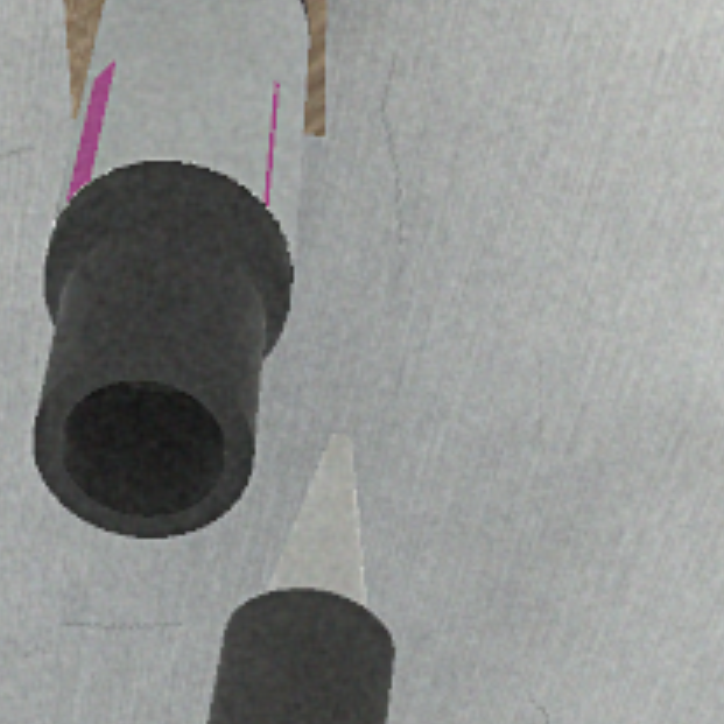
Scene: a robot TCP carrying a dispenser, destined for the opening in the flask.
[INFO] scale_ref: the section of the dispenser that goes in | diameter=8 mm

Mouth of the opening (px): (143, 450)
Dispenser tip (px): (340, 440)
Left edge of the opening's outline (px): (60, 442)
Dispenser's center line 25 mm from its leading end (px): (300, 701)
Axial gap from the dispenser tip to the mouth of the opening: 18.1 mm
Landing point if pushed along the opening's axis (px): (344, 310)
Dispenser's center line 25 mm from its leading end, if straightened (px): (333, 662)
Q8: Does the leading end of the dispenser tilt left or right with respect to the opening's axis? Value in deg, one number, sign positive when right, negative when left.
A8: 4
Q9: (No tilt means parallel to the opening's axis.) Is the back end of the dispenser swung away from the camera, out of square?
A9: Yes
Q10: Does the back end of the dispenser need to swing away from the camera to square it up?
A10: No
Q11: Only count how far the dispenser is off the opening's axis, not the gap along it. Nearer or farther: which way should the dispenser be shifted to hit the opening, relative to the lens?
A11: Farther
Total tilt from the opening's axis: 10 degrees
